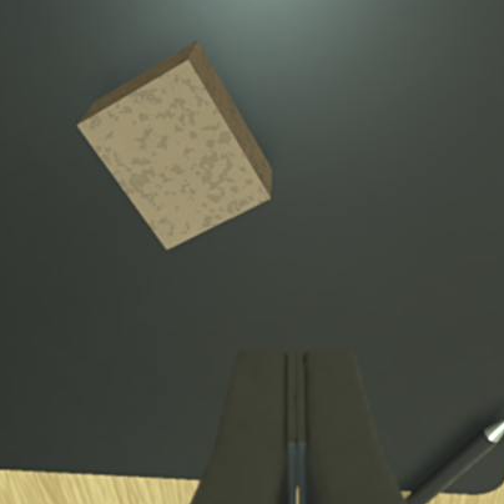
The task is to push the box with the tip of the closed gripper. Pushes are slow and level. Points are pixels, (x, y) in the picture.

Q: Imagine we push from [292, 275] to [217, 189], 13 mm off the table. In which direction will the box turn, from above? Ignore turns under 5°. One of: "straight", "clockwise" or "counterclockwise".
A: straight
